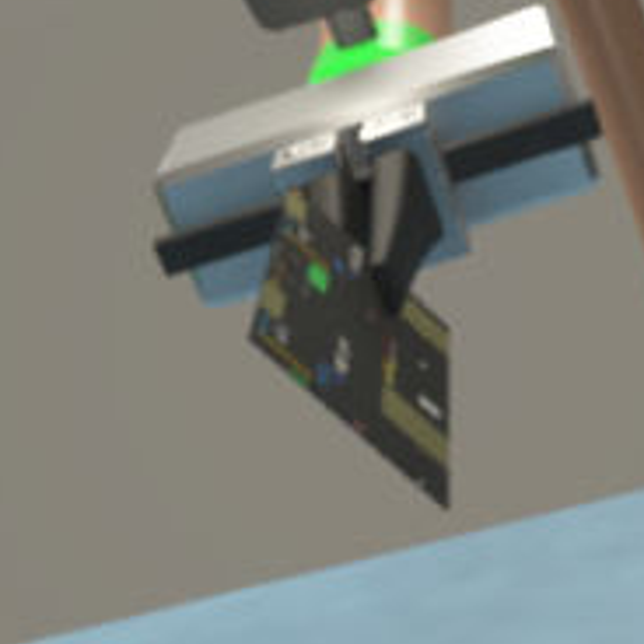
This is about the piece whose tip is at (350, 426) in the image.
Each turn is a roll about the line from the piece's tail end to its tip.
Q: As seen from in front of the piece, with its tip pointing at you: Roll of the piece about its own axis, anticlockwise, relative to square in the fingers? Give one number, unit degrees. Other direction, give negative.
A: 26

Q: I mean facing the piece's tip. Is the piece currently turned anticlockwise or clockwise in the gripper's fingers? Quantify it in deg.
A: Anticlockwise, 26°
